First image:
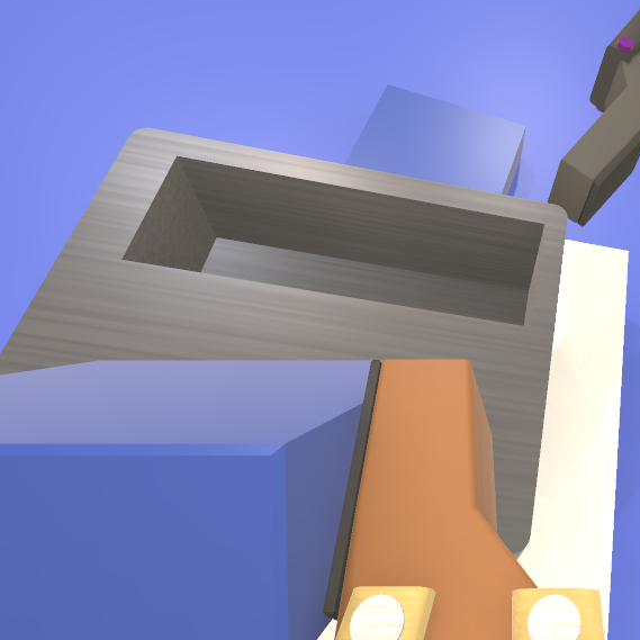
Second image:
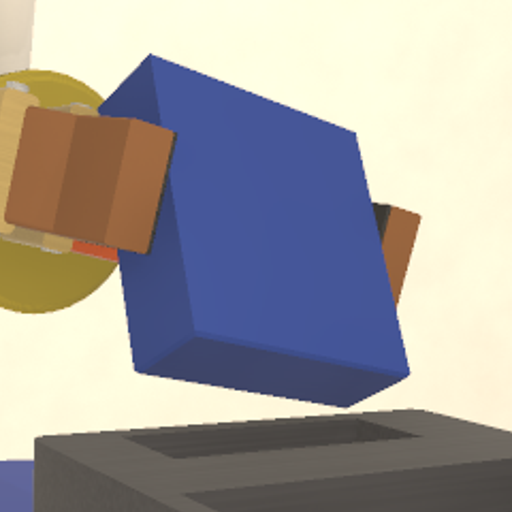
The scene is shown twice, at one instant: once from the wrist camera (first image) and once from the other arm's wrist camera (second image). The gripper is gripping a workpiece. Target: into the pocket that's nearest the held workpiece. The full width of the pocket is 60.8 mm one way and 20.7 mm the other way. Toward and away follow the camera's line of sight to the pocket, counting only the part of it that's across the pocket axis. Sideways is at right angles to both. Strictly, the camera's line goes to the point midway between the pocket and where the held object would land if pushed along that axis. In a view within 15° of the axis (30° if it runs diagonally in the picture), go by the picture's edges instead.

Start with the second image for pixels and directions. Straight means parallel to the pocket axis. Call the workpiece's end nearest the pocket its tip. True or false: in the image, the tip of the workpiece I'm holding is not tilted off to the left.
True
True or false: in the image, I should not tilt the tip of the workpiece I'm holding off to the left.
False
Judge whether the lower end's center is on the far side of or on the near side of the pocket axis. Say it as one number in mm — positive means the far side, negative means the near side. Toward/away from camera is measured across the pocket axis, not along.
0.1
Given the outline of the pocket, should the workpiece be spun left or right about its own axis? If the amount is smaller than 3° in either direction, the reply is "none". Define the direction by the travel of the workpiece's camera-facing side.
Left
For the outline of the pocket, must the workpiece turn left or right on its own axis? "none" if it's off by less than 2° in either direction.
Left
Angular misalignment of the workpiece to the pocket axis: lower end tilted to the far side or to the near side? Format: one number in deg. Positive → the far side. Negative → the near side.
-31
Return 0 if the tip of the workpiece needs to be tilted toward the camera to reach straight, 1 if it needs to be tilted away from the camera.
1
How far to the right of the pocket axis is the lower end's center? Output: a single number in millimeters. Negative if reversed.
-0.2
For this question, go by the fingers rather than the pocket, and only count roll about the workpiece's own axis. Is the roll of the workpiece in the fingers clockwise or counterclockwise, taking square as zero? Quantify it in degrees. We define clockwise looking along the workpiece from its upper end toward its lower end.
0°
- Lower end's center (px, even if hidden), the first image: (274,414)
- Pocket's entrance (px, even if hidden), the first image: (288,436)
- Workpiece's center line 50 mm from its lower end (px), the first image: (33,513)
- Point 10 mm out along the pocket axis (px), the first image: (277,417)
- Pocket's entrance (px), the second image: (275,436)
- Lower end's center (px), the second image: (279,376)
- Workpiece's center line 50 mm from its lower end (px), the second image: (239,164)
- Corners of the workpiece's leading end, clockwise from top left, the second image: (140,373), (195,336), (406,378), (346,408)
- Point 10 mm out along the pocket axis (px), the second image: (279,388)
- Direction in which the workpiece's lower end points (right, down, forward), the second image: [0.12, 0.94, -0.31]
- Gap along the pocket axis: 12.4 mm
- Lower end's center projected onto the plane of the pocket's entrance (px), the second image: (274,436)
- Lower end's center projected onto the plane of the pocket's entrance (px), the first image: (288,437)
